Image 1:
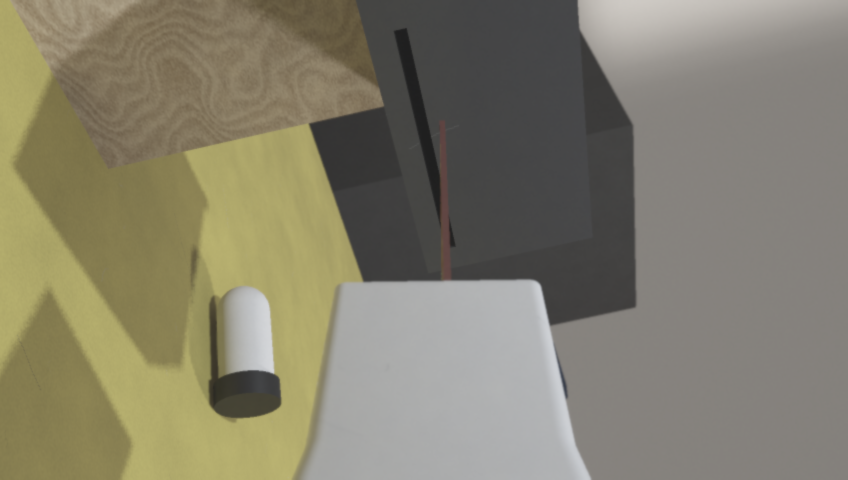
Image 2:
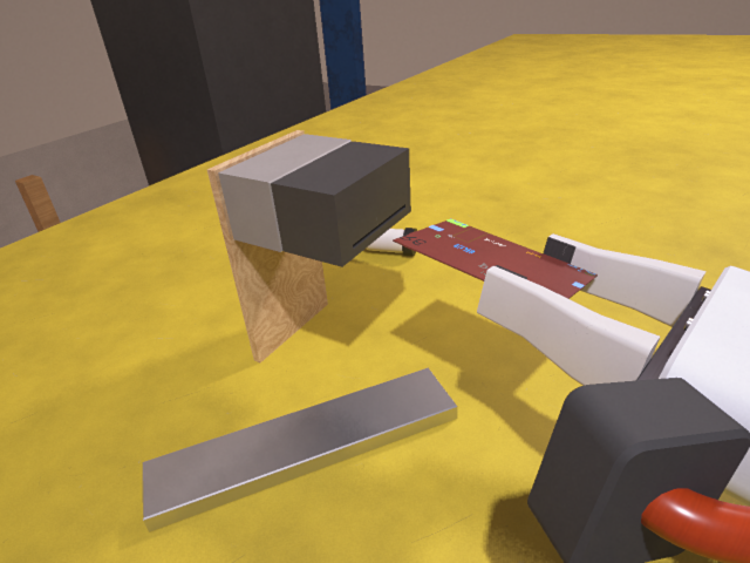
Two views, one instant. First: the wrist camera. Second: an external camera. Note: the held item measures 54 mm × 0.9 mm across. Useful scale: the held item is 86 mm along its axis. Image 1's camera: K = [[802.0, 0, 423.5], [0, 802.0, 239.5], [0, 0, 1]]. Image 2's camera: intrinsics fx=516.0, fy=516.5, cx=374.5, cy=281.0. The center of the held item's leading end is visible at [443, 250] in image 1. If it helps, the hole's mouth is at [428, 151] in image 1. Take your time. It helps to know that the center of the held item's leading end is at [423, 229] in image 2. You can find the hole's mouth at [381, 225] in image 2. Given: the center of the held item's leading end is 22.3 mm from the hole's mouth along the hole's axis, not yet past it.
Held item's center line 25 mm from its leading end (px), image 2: [462, 245]
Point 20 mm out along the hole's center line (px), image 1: [441, 214]
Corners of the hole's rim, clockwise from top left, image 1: [393, 30], [406, 27], [455, 246], [445, 249]
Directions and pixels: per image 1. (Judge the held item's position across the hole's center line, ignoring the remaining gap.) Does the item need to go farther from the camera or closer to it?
Closer to the camera, by 7.0 mm.
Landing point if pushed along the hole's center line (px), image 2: [387, 221]
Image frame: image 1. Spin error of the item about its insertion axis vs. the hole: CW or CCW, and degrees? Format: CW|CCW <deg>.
CW 10
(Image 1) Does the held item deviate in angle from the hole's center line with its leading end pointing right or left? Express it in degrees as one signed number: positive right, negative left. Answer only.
5
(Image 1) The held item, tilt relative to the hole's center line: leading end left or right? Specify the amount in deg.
Right, 5°
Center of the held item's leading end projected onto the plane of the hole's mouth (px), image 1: [429, 178]
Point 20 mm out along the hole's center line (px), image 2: [413, 231]
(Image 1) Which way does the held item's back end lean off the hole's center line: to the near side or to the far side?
Near side
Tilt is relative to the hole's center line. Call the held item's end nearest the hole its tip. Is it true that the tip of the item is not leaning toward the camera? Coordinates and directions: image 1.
Yes
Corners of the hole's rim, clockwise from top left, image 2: [352, 244], [405, 203], [405, 207], [353, 249]
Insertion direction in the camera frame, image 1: [-0.11, -0.67, 0.74]
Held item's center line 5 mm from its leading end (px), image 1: [443, 266]
